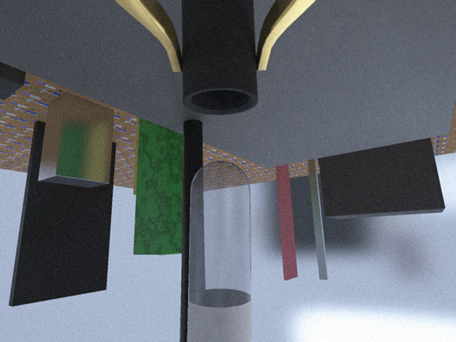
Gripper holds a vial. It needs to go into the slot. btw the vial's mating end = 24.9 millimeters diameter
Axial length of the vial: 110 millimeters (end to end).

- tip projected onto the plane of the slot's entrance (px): (219, 97)
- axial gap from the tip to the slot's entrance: 28.4 mm
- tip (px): (220, 161)
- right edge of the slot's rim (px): (249, 102)
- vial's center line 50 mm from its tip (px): (220, 285)
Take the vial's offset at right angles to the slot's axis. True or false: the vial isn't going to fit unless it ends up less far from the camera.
False
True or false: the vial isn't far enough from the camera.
True
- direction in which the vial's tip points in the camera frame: [0.00, -0.99, 0.15]
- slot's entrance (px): (220, 103)
